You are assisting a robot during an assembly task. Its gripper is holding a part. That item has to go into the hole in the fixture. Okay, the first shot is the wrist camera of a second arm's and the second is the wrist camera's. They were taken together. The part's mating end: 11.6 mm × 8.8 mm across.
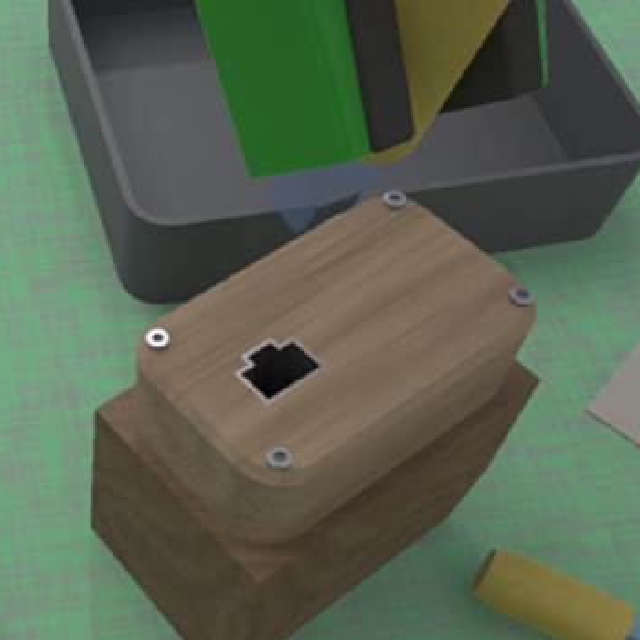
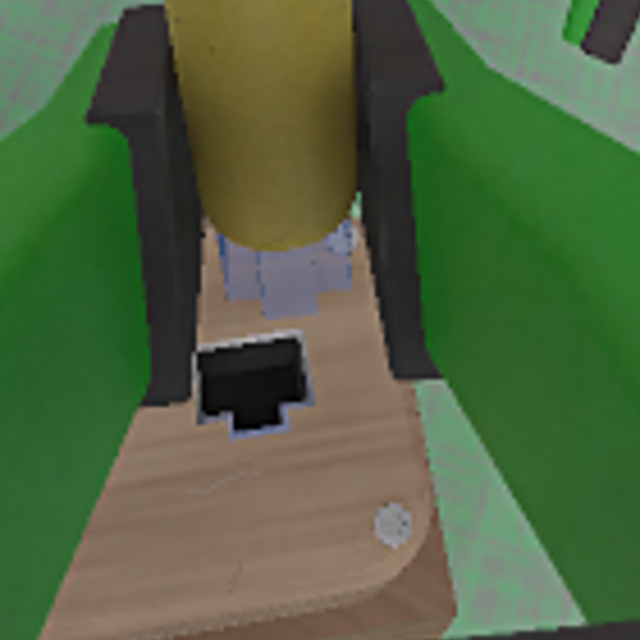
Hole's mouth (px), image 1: [280, 370]
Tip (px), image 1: [314, 202]
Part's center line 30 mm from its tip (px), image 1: [421, 7]
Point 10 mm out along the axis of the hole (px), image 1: [289, 330]
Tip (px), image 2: [287, 264]
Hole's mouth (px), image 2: [251, 375]
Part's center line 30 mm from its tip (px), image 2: [267, 77]
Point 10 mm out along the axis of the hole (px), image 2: [253, 356]
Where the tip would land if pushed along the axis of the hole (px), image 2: [275, 356]
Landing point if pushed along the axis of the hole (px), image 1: [274, 385]
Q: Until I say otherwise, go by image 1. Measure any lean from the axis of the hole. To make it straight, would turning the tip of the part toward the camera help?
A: Yes
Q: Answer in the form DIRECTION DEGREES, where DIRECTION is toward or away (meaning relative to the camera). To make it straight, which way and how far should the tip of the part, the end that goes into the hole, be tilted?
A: toward 6
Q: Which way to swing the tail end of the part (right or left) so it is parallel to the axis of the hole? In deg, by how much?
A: Left, 13°
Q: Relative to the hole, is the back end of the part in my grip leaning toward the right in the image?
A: Yes
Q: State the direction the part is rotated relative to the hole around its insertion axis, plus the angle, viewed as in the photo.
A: clockwise, 5°
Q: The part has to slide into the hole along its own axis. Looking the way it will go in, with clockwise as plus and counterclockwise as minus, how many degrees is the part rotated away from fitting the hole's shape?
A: +5°
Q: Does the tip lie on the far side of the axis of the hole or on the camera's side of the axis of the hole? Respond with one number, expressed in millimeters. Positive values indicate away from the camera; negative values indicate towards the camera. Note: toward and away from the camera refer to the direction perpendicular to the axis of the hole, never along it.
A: -3.5
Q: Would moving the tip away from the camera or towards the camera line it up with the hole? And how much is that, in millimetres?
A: Away, 3.5 mm
